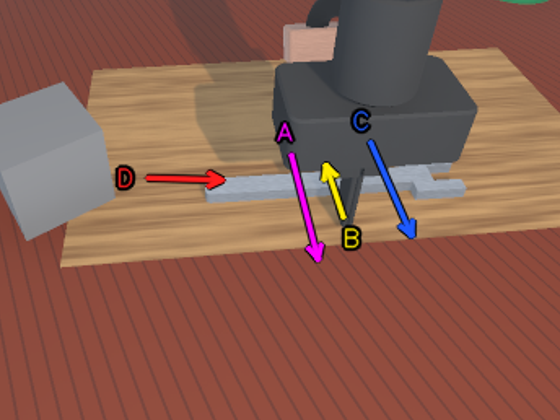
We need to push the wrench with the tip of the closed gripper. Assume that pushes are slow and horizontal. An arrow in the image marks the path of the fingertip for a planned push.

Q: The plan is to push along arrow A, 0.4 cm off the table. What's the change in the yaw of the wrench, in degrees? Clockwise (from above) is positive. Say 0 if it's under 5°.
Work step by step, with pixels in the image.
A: The push goes from (291, 154) to (318, 259).
In the image, it goes mostly down.
The center of mass is at (343, 182).
The push's line passes left of the center of mass.
Pushing down, left of the center of mass, turns it counterclockwise.
Answer: -45
